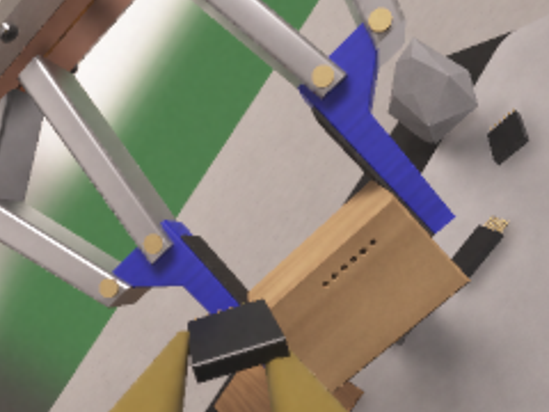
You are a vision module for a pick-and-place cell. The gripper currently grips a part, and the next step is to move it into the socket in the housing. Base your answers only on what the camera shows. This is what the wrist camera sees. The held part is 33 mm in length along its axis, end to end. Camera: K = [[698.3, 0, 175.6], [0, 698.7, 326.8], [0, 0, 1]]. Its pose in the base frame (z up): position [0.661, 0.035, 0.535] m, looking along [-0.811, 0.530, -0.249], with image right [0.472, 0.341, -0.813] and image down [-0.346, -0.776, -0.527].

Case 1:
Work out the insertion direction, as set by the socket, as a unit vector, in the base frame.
[-0.61, 0.78, -0.10]
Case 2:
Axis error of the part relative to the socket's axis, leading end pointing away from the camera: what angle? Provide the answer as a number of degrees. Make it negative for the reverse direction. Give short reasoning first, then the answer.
If it were straight, the part would be seen about 18° from end-on
It's seen about 15° from end-on
Its rear end leans 18 - 15 = 3° towards the camera, so its leading end points away from the camera
Final answer: 3
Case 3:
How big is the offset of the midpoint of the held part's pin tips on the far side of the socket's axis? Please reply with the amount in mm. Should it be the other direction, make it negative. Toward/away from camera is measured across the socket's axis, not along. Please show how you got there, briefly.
Leading end at (225, 310), socket at (349, 264)
Gap along the axis ≈ 0.8 mm
Pushed straight in, it lands at (225, 309)
Its miss has a component of 6.9 px away from the camera
Scale that way ≈ 4.55 px/mm
Offset = 6.9 / 4.55 = 1.5 mm
Final answer: 1.5
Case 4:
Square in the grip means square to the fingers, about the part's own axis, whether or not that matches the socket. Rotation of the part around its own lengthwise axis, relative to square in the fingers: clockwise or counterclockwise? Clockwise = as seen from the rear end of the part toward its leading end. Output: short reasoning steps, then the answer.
Across its leading end, its midline runs from (195, 319) to (255, 301)
Square in the fingers, that would run from (193, 311) to (256, 309)
So it's rolled about 16° counterclockwise
Final answer: counterclockwise
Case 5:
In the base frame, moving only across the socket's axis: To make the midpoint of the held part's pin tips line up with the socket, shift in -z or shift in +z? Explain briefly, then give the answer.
Move right ≈ 27.2 mm, along [0.68, 0.46, -0.57]
Move away from the camera ≈ -1.5 mm, along [-0.40, -0.42, -0.81]
z: 27.2 × -0.57 + -1.5 × -0.81 = -14.3 mm
Final answer: -z
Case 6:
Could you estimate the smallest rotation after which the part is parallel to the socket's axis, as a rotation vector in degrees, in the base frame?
[0, -1, -6]
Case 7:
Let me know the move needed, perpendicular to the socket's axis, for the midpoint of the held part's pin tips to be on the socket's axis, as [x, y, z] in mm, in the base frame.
[19.1, 13.1, -14.4]
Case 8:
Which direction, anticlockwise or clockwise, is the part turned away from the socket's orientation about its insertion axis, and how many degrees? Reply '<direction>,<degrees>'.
clockwise,27
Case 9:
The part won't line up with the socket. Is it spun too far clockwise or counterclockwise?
It's spun 27° too far clockwise.
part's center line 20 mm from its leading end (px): (233, 337)
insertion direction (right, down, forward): [0.06, -0.34, 0.94]
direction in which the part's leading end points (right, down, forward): [-0.01, -0.28, 0.96]
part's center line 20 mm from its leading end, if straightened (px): (225, 344)
